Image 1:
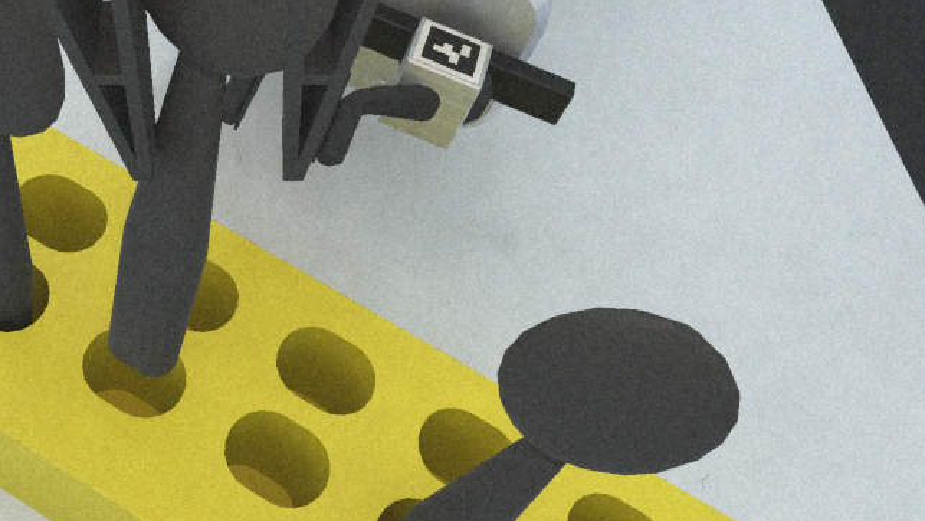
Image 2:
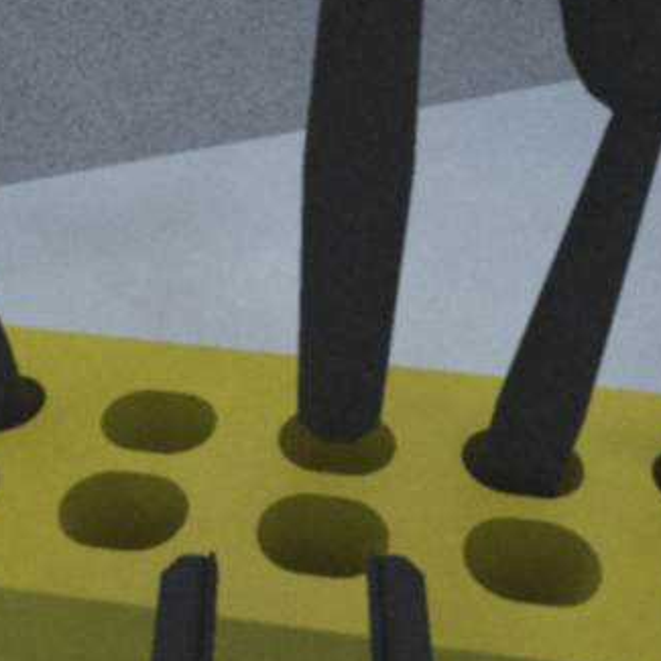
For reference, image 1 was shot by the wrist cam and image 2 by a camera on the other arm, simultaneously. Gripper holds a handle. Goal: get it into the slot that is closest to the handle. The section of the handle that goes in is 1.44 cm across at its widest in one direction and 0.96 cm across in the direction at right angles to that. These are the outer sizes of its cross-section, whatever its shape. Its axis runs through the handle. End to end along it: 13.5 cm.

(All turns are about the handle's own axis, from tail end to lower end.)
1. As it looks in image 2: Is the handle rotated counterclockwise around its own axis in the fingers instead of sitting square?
no
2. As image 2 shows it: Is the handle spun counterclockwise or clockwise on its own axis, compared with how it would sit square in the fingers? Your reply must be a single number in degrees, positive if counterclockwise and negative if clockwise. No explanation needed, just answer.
-29
